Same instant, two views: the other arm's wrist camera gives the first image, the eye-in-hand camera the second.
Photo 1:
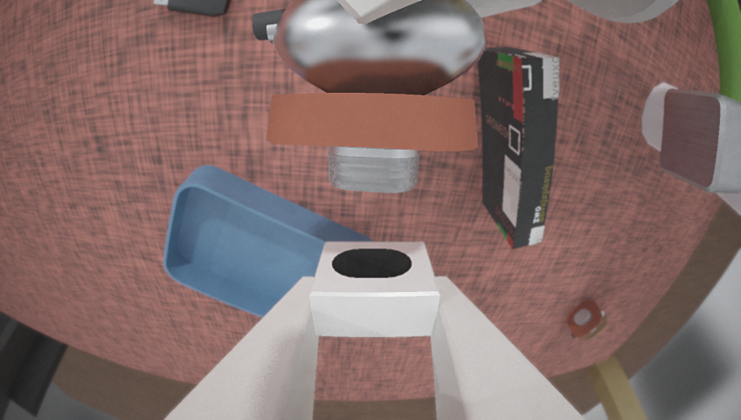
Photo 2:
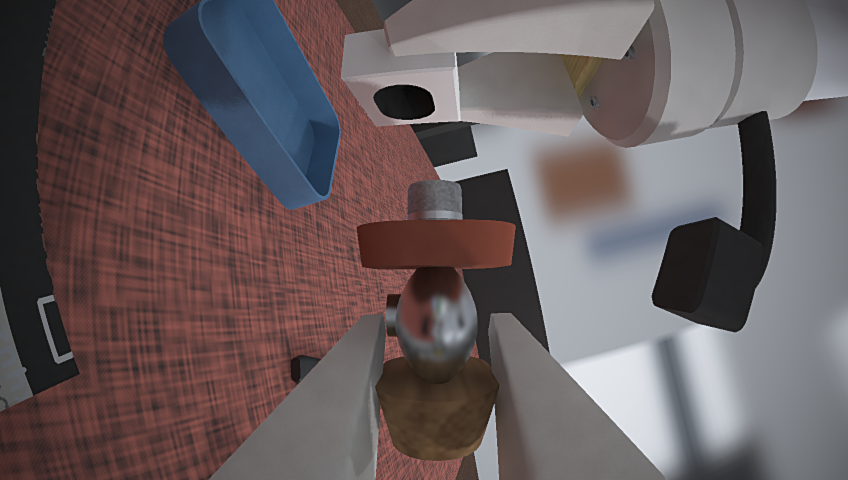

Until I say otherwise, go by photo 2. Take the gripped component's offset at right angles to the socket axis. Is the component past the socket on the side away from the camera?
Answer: No
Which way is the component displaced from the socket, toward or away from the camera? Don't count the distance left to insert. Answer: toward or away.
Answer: toward
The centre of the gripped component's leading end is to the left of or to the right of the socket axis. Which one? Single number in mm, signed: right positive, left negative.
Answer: 8.4
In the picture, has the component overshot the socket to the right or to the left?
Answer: It has overshot to the right.
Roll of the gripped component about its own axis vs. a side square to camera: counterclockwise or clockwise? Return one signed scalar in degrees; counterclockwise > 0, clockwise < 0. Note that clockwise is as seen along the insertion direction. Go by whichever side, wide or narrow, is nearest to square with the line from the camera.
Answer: -1.9
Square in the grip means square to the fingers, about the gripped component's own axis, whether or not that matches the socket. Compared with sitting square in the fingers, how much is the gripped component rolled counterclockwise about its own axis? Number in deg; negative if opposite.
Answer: -2.1
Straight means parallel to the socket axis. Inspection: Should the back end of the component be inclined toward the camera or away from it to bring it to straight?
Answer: The back end should be inclined 1.7° away from the camera.
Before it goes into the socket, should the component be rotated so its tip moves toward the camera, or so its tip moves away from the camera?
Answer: It should be rotated so its tip moves toward the camera.
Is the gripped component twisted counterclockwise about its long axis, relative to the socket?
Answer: No
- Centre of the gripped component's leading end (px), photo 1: (372, 183)
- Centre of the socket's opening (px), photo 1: (371, 262)
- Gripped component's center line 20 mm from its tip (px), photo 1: (374, 101)
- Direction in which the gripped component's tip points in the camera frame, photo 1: [-0.02, 0.93, 0.38]
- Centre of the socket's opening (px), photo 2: (405, 103)
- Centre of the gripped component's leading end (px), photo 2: (434, 189)
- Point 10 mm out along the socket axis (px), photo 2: (405, 133)
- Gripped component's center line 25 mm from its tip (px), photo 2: (435, 278)
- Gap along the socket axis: 27.9 mm
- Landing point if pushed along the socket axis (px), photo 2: (432, 101)
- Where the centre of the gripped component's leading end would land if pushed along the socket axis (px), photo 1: (373, 277)
